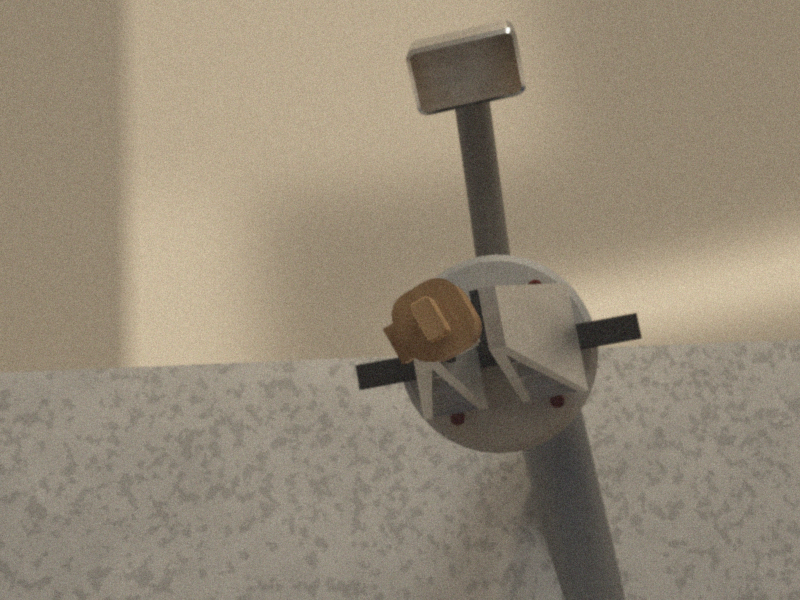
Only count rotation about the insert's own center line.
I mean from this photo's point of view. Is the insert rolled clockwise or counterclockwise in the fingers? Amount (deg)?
19 degrees counterclockwise
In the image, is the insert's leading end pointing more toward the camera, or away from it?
Toward
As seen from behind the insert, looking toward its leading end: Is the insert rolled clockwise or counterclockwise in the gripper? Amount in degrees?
19 degrees clockwise
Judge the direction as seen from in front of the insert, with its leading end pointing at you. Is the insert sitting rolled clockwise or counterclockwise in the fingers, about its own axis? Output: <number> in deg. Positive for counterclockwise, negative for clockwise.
19
